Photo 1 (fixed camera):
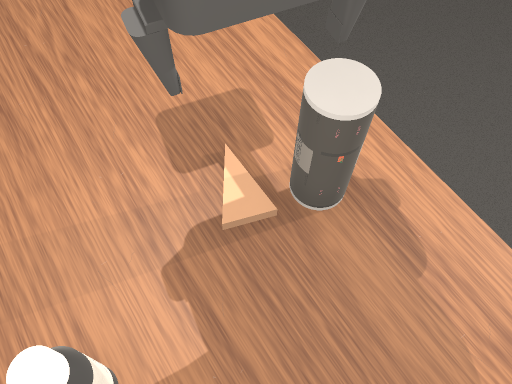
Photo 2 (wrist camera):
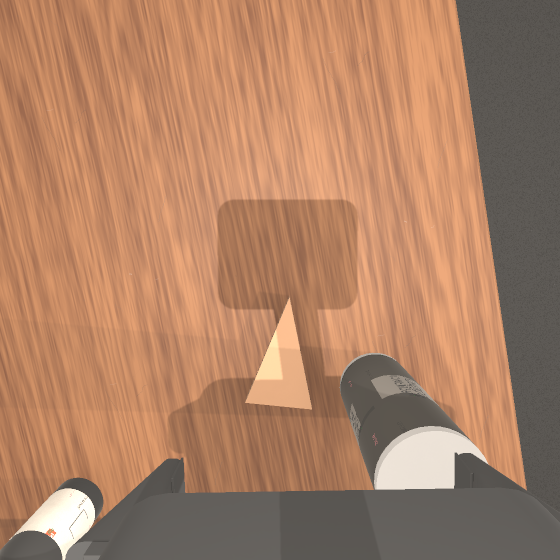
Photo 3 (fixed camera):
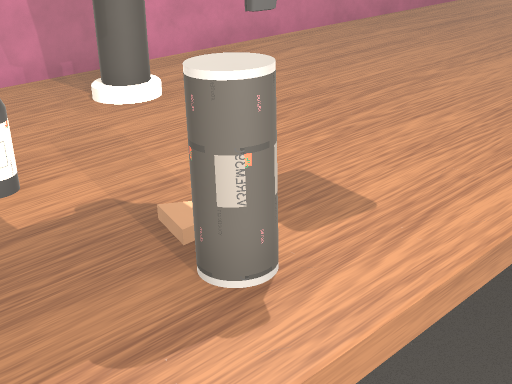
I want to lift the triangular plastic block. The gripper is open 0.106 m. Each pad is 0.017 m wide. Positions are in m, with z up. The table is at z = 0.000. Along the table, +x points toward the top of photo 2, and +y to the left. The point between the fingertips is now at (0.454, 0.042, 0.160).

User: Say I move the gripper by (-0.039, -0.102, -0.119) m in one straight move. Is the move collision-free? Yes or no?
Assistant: No

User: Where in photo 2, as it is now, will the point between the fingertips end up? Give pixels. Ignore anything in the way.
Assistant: (454, 434)

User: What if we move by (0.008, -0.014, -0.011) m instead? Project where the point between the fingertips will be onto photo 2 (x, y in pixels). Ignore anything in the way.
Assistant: (351, 442)

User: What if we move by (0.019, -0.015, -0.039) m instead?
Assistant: (343, 393)

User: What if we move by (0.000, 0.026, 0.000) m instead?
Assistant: (253, 475)

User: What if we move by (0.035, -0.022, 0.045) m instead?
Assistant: (409, 445)

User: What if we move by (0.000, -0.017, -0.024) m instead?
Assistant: (353, 446)

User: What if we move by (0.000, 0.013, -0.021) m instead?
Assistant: (286, 449)

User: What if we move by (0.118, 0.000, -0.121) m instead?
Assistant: (306, 201)
